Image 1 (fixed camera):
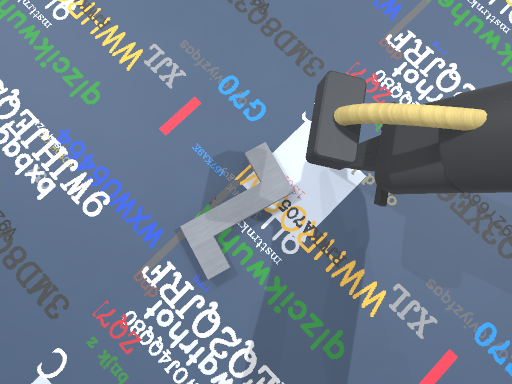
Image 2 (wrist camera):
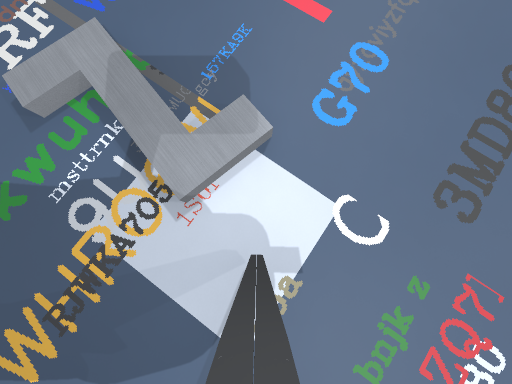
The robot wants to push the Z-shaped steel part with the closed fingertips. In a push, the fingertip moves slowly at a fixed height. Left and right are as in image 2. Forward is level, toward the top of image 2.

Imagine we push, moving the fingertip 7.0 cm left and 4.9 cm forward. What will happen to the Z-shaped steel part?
It slides, and turns clockwise by about 15° (seen from above).

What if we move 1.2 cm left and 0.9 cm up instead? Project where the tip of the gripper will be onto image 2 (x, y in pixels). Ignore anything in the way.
(228, 262)

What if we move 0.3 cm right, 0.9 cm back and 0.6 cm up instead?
(263, 282)

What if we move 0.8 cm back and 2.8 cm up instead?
(256, 297)

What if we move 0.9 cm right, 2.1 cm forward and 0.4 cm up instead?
(274, 213)
